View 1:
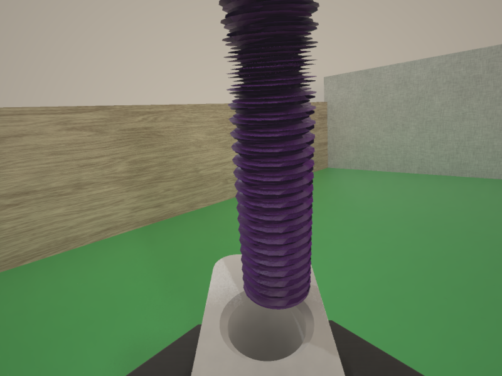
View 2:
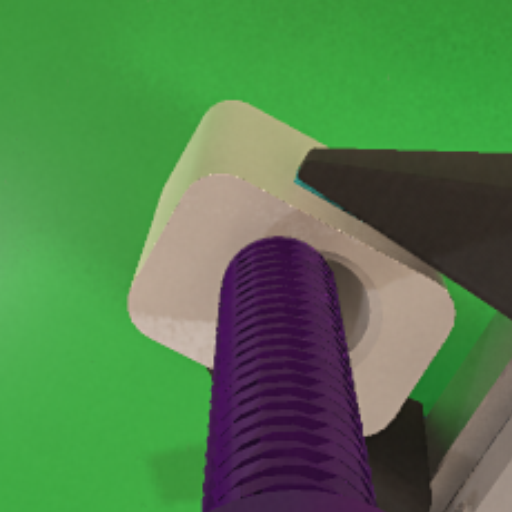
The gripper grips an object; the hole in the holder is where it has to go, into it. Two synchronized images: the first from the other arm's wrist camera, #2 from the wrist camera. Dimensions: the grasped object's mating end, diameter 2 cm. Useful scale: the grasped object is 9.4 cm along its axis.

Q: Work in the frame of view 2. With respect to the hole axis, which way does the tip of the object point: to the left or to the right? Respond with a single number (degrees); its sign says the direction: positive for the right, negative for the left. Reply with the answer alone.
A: -0.6

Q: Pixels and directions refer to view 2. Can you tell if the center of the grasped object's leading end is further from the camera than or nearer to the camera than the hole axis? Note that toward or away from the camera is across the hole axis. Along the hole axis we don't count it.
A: nearer

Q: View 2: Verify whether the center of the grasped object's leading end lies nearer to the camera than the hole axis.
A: yes

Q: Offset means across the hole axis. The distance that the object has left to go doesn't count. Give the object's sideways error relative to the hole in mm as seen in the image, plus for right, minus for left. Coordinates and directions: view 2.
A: -5.3 mm

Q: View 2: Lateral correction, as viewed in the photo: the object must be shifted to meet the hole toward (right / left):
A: Right
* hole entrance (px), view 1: [266, 318]
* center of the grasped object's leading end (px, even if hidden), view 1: [276, 285]
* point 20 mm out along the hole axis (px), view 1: [263, 257]
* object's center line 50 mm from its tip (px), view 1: [271, 111]
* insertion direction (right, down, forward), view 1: [0.05, 0.93, 0.37]
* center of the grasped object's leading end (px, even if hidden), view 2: [278, 287]
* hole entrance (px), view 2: [310, 316]
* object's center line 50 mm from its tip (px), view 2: [286, 456]
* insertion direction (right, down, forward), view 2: [0.01, -0.26, 0.97]
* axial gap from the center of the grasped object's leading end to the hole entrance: 3.9 mm
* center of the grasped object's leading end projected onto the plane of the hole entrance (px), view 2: [277, 278]
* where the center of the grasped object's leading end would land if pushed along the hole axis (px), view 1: [277, 295]

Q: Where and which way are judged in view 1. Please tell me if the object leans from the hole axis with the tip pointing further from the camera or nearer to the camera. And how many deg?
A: further, 0.9 degrees
